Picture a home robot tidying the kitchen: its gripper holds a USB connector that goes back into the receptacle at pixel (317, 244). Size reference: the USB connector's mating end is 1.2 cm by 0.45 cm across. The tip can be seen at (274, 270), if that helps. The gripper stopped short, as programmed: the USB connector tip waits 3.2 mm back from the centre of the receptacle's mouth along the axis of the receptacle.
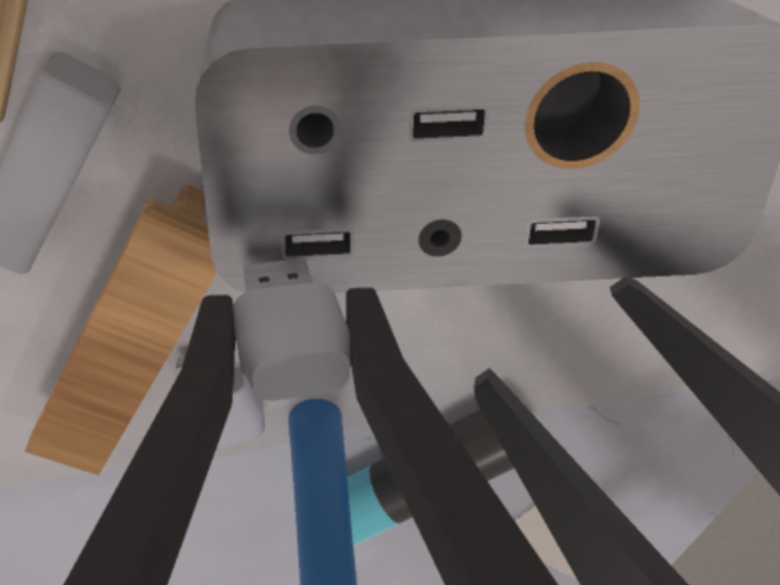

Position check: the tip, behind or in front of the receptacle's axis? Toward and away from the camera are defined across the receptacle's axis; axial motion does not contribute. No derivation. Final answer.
behind
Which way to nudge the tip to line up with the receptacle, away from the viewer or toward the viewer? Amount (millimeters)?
toward, 3.3 mm
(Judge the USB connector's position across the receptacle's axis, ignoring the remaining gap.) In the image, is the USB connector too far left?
Yes
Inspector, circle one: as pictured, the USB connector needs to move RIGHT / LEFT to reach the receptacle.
Right
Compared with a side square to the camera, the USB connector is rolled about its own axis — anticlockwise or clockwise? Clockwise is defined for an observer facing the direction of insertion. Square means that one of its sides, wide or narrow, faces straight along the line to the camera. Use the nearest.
clockwise
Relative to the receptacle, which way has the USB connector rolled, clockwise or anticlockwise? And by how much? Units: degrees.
0°
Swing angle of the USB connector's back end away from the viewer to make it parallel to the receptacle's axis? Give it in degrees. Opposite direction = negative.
-1
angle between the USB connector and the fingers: 8°
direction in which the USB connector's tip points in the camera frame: [-0.16, -0.51, 0.84]
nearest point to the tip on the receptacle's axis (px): (318, 253)
